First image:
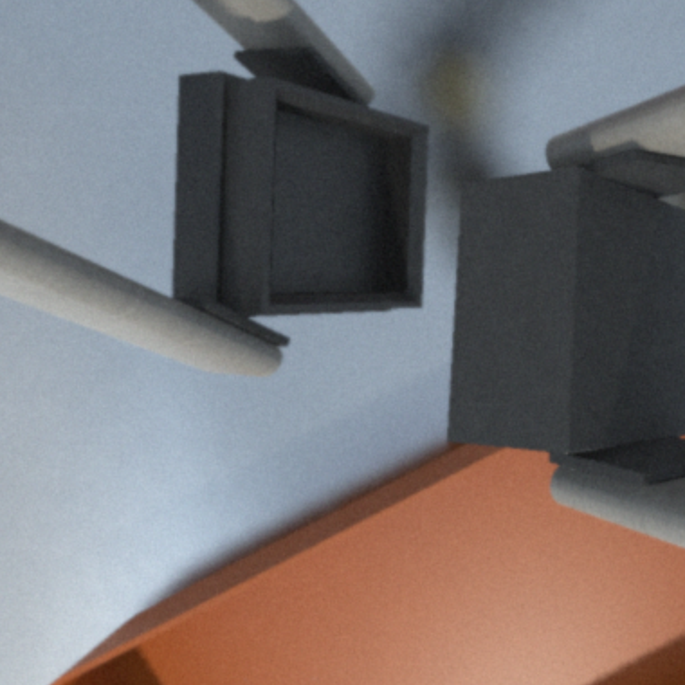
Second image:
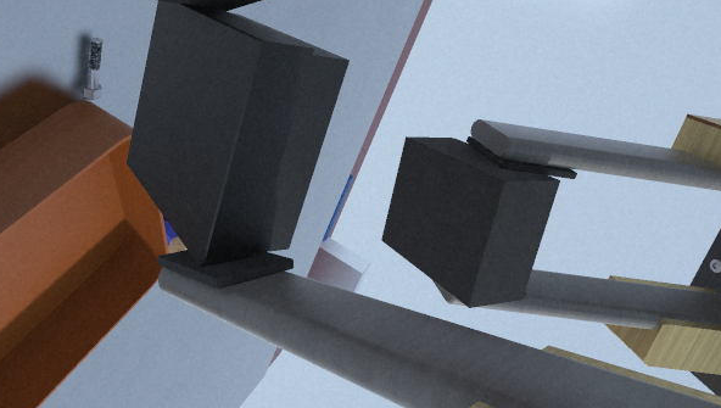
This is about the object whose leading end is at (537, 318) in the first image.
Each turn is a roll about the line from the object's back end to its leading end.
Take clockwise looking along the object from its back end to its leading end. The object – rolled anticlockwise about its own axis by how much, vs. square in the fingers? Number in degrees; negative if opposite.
-5
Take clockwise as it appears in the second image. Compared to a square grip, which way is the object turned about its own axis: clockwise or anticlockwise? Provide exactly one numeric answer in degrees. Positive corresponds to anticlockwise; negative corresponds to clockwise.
+5
